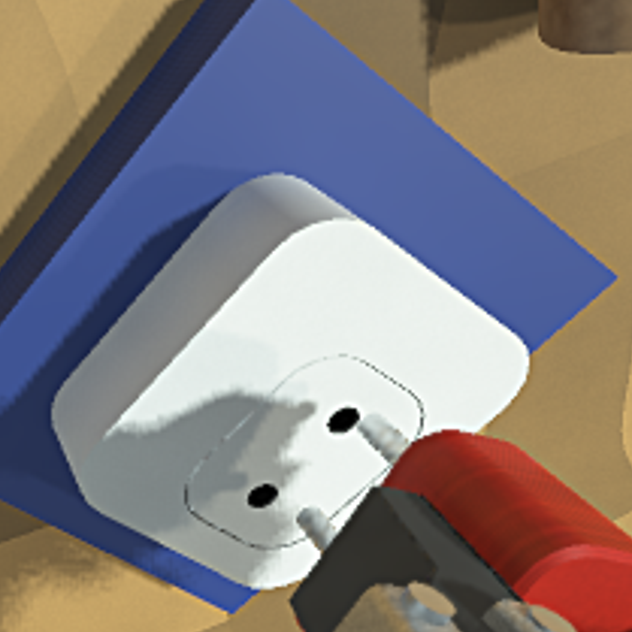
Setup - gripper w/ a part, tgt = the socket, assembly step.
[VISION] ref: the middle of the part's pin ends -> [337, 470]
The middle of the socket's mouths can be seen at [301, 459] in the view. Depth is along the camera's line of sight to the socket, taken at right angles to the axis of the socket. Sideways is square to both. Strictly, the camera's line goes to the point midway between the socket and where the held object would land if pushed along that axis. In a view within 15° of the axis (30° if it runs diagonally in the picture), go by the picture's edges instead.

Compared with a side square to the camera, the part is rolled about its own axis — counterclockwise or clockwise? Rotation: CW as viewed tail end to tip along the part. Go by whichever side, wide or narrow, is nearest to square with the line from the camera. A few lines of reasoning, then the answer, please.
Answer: Across its tip, its midline runs from [301, 524] to [376, 411]
Square to the camera, that would run from [277, 512] to [400, 426]
So it's rolled about 29° counterclockwise
Answer: Counterclockwise
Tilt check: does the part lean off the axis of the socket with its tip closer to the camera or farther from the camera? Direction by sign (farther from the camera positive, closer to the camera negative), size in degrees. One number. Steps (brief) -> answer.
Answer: If it were straight, the part would be seen about 47° from end-on
It's seen about 46° from end-on
Its tail end leans 47 - 46 = 1° closer to the camera, so its tip points farther from the camera
Answer: 1
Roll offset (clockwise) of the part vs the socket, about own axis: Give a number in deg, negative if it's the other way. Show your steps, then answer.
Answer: Across its tip, its midline runs from [301, 524] to [376, 411]
Matched to the socket, that would run from [286, 518] to [392, 418]
So it's rolled about 17° counterclockwise
Answer: -17
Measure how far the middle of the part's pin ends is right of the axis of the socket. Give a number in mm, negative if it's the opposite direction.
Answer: 3.3
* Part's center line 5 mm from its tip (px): [353, 488]
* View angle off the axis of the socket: 46°
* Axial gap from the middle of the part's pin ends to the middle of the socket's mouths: 9.4 mm
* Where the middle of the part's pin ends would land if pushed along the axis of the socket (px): [310, 438]
